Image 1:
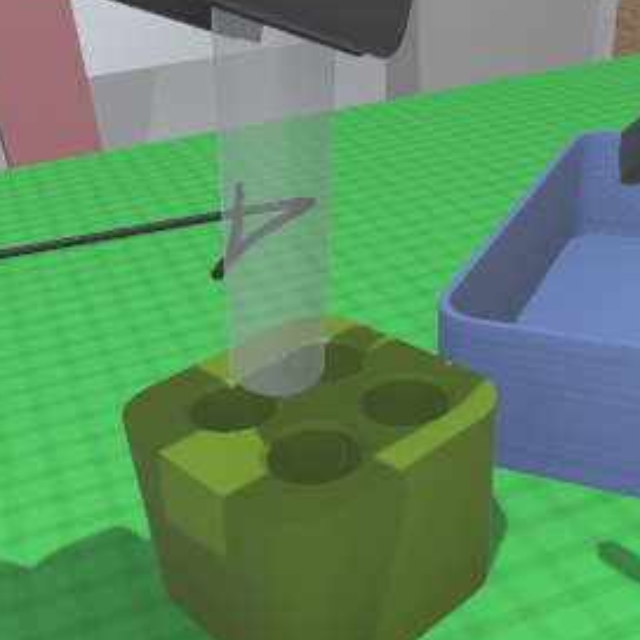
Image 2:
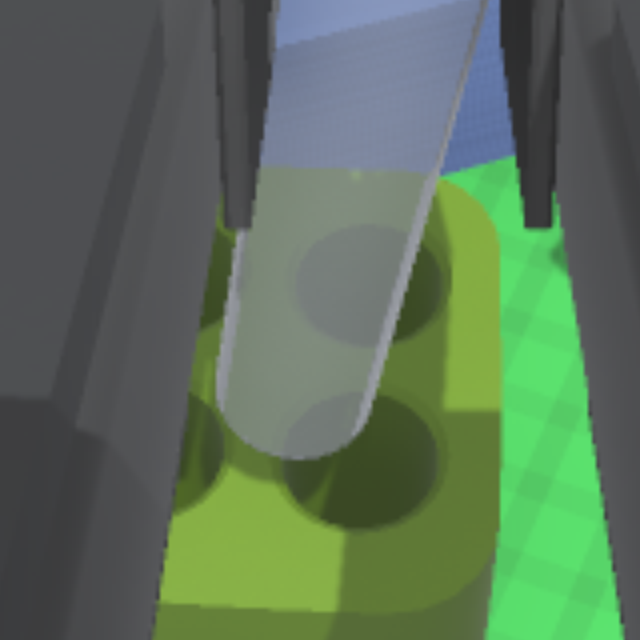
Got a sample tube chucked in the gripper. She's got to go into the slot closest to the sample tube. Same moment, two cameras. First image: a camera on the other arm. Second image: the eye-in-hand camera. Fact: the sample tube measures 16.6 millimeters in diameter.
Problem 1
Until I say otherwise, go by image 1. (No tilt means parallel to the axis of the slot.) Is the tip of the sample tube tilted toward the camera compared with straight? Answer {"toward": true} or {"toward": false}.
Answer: {"toward": false}
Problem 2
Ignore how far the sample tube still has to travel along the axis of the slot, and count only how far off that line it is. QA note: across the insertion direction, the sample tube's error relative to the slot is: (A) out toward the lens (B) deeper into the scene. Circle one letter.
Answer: B
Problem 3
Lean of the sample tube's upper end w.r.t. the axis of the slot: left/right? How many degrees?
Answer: Right, 5.3 degrees
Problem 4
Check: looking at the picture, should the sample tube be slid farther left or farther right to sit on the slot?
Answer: Farther right
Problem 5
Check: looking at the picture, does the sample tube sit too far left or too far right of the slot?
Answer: Too far left
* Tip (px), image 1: (276,370)
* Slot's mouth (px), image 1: (313,450)
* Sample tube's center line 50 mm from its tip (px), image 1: (274,82)
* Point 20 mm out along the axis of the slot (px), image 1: (304,355)
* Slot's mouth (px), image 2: (359,454)
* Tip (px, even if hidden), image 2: (292,394)
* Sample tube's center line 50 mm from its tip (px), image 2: (357,102)
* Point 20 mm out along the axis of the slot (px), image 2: (357,364)
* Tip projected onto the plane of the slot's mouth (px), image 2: (298,460)
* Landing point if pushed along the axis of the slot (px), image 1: (285,439)
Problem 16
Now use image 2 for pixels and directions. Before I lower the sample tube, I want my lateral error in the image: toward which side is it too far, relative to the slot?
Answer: The left.
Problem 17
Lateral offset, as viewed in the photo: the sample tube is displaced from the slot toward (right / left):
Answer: Left
